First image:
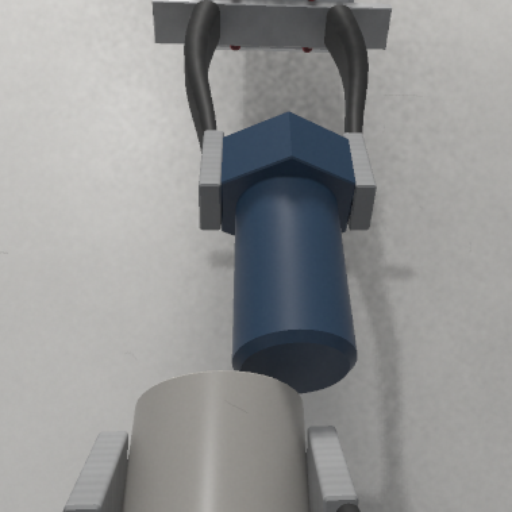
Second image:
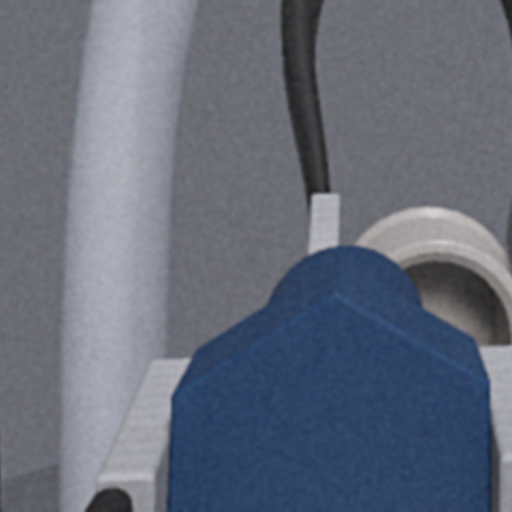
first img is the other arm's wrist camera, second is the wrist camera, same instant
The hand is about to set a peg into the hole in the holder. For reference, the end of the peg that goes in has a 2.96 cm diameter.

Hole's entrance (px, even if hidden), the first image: (220, 408)
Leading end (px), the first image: (295, 369)
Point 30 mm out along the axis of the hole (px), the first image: (224, 292)
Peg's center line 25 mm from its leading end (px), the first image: (290, 276)
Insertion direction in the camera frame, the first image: [0.05, 0.66, -0.75]
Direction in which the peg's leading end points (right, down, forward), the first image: [0.05, 0.66, -0.75]
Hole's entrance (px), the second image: (435, 346)
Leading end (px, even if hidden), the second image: (344, 327)
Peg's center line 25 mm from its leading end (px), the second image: (340, 372)
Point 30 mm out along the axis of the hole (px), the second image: (448, 403)
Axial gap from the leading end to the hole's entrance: 6 mm
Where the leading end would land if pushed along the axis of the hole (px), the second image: (344, 318)
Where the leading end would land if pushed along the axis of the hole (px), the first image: (296, 396)
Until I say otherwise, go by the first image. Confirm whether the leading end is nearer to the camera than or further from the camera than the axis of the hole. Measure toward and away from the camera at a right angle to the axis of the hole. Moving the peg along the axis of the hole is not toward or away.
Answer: Nearer
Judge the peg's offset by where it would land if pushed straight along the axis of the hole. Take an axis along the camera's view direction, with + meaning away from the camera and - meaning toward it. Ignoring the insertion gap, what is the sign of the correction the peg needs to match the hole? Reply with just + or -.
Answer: +
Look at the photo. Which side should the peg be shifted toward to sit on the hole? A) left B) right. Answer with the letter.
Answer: A
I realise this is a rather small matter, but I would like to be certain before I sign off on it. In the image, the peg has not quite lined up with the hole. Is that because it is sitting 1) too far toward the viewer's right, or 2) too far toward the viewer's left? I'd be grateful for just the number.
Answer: 1
